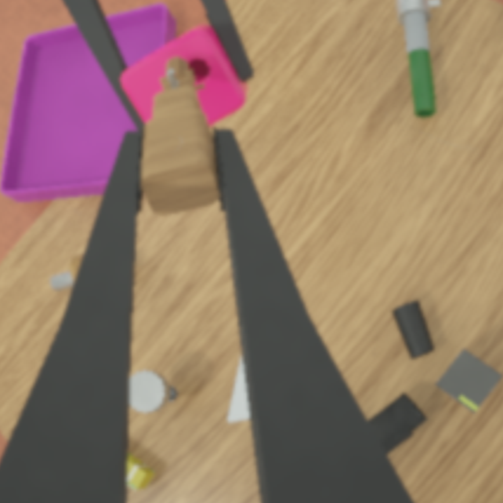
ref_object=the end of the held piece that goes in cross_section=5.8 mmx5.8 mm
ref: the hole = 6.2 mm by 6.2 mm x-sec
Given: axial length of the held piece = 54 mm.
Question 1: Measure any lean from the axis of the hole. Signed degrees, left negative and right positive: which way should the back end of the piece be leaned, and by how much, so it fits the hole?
-9°
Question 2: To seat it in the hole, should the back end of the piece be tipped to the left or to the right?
left
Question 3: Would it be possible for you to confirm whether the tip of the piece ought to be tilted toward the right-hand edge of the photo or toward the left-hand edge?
It ought to be tilted toward the right-hand edge.
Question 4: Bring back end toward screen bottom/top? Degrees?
Toward screen top, 17°
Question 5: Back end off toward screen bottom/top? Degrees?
Toward screen bottom, 17°
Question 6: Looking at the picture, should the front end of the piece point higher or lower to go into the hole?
lower
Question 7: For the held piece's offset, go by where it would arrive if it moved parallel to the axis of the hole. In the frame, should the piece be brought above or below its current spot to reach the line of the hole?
Below
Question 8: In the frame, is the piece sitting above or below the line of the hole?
Above
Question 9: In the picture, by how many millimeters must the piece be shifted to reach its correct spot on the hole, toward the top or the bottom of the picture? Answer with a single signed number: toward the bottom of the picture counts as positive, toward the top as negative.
+1.6 mm
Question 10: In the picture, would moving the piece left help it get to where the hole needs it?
No
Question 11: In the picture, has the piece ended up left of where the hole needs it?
Yes
